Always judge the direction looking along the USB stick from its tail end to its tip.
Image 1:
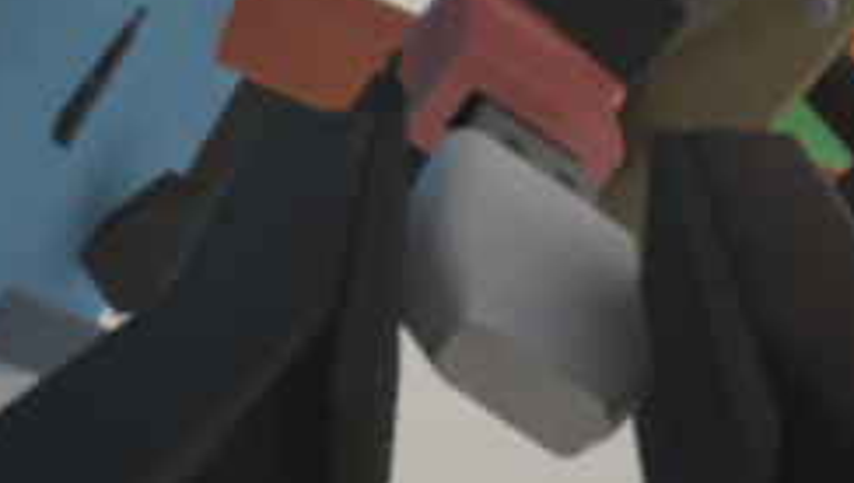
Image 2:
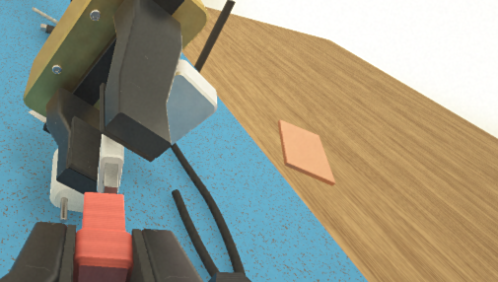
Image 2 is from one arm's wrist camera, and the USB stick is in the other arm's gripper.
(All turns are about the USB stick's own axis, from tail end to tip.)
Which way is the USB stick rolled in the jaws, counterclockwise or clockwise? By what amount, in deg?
clockwise, 32°
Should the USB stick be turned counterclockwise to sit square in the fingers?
yes
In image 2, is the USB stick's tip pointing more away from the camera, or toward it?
toward
